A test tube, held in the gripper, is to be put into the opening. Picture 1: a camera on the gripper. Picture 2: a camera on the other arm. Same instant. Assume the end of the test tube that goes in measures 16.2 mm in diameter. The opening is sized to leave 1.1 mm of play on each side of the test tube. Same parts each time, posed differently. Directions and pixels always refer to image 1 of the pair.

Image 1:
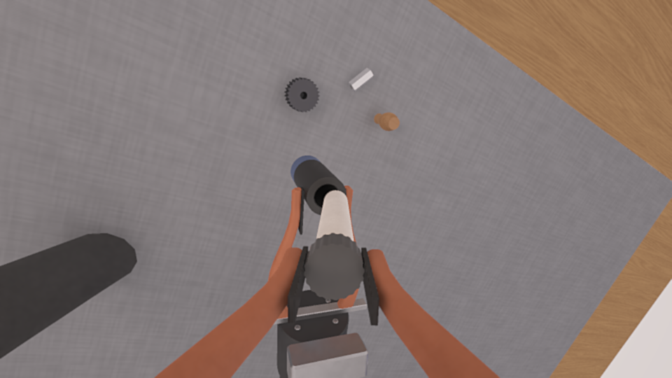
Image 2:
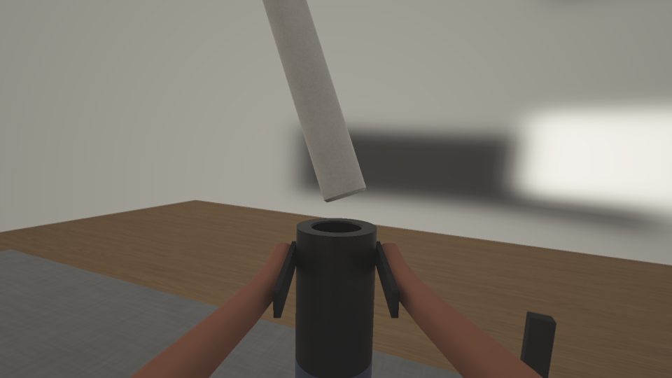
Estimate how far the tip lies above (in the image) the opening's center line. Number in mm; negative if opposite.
0.0
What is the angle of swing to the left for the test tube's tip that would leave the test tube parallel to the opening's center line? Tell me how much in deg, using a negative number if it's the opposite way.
18
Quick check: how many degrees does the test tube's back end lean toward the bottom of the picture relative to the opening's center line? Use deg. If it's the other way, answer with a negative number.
-11

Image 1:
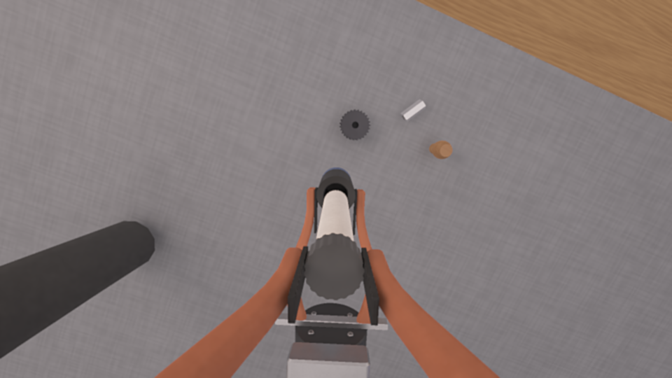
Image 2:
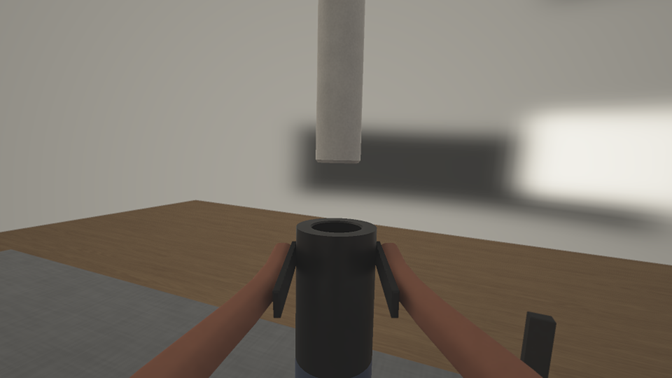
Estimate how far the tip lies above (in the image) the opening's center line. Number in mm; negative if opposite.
0.0
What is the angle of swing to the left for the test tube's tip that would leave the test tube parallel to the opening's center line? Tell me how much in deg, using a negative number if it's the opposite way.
0
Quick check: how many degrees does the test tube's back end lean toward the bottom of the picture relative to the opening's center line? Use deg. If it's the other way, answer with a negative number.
0
